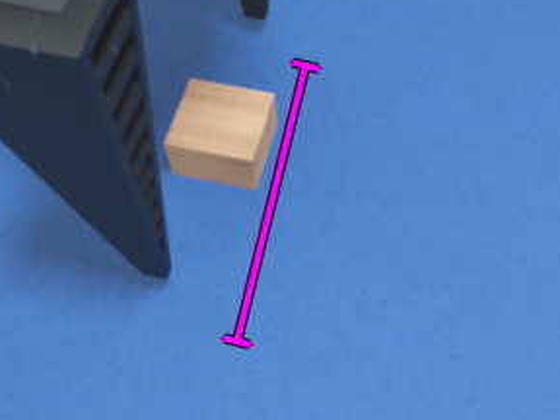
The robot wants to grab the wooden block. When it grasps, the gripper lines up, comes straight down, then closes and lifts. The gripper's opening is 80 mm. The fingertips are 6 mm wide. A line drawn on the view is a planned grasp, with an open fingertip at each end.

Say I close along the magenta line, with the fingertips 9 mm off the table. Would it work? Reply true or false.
false
